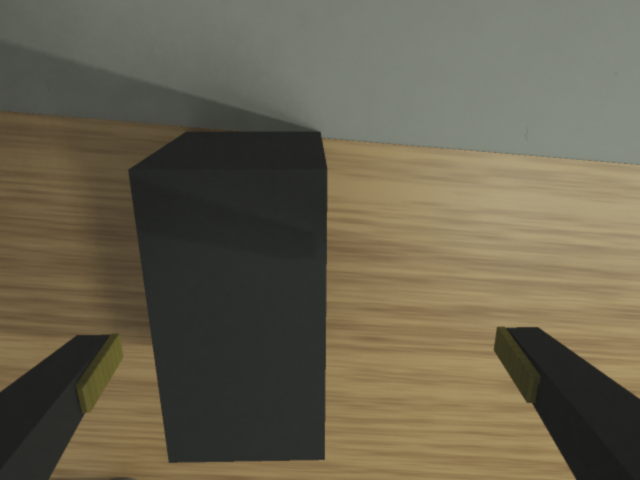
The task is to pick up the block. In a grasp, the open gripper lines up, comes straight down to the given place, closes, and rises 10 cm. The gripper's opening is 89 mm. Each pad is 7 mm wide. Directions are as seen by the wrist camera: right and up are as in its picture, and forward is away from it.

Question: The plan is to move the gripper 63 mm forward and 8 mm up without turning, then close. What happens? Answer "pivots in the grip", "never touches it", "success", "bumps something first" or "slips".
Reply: bumps something first

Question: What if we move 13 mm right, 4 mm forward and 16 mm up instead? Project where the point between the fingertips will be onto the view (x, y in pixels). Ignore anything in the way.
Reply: (363, 274)

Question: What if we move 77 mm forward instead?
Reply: (313, 301)

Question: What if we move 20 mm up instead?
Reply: (310, 258)

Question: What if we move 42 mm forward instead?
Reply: (312, 314)

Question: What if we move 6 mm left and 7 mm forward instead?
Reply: (287, 335)

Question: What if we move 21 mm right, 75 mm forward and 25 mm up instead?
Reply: (367, 237)

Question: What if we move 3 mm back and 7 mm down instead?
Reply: (309, 372)
